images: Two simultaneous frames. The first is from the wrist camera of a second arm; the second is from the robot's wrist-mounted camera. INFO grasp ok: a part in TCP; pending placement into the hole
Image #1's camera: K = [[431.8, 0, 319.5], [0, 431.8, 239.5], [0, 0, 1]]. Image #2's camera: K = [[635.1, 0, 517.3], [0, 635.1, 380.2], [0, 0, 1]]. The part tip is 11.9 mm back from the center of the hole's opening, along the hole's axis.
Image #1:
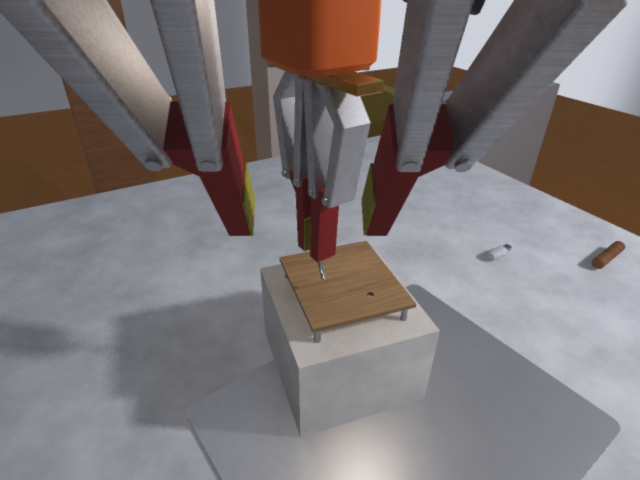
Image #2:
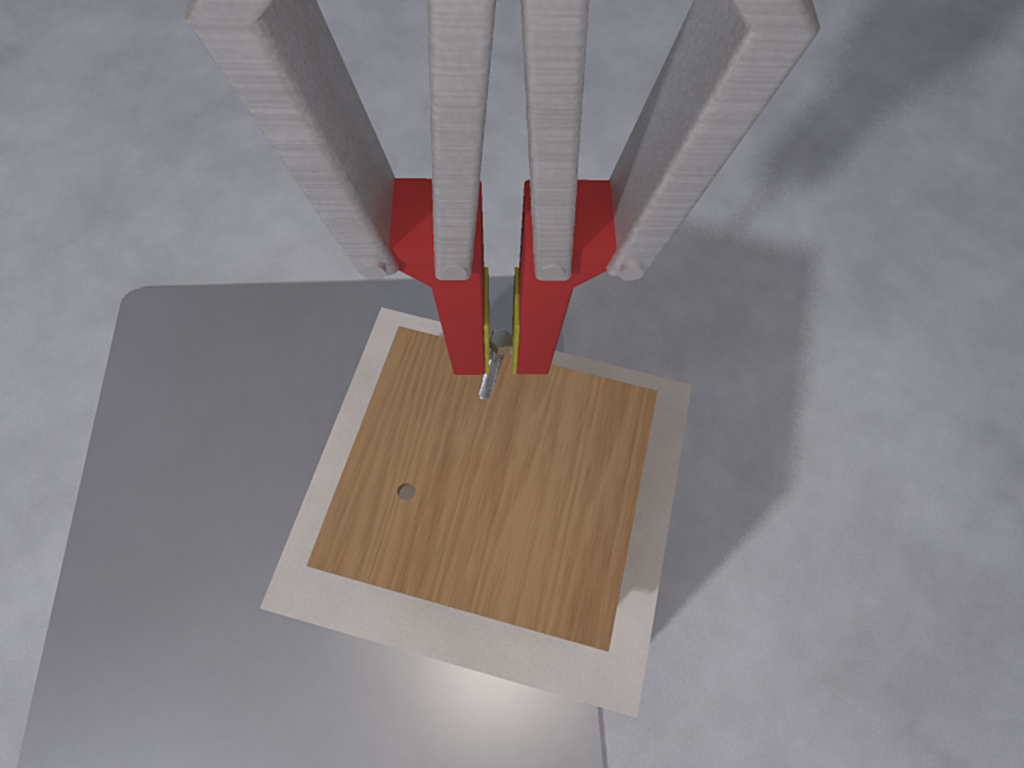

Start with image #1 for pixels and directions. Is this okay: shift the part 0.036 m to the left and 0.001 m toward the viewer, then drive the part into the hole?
No. That move goes the wrong way. Swing the part's upper end 13 deg to the right and 2 deg toward the viewer, pivoting on its tip. Shift the part 0.036 m to the right and 0.001 m toward the viewer. Then push it straight in.
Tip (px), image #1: [323, 278]
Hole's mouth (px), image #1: [370, 294]
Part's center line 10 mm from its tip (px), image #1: [321, 267]
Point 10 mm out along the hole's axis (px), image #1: [371, 284]
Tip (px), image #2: [484, 394]
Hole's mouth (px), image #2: [406, 491]
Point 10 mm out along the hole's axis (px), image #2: [402, 482]
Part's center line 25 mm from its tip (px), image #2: [499, 348]
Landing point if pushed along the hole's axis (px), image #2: [485, 408]
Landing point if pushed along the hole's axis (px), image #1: [323, 290]

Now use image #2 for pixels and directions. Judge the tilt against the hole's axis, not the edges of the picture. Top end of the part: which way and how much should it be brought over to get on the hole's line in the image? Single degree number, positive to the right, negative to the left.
-12°
